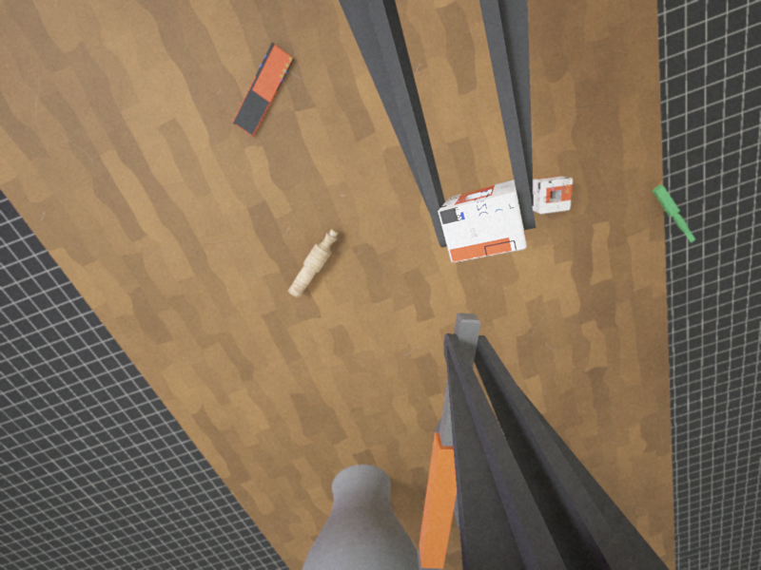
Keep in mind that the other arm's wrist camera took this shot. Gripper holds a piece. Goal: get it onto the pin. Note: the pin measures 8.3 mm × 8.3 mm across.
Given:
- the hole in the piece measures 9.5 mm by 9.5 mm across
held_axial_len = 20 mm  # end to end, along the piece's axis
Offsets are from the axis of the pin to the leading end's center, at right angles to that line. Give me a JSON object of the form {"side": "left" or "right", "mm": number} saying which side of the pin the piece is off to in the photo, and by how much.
{"side": "right", "mm": 3.6}

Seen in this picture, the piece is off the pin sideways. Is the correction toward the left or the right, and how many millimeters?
Toward the left, 3.6 mm

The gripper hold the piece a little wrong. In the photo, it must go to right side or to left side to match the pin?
Left side

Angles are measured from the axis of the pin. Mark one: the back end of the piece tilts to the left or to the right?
left

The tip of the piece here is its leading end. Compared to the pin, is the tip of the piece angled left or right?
Right.
